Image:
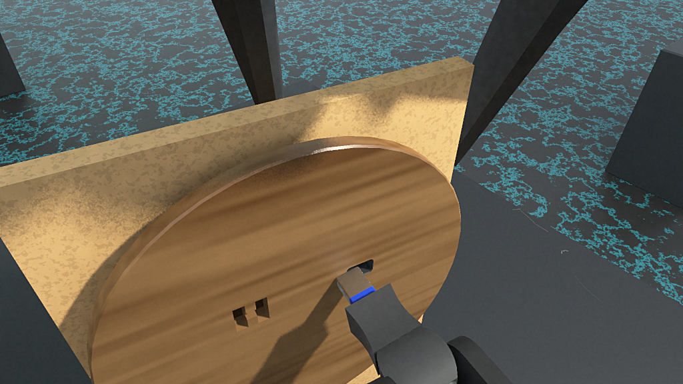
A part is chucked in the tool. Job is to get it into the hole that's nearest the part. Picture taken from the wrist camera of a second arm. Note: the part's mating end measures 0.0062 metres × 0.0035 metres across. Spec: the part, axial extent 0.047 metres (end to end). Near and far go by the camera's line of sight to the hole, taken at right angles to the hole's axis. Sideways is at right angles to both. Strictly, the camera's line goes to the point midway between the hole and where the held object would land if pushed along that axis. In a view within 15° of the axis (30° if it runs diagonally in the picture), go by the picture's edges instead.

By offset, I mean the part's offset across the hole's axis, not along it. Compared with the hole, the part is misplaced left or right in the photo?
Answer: Left
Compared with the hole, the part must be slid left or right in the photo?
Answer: Right
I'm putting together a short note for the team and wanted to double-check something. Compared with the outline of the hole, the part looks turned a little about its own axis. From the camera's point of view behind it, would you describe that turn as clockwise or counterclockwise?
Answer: Counterclockwise
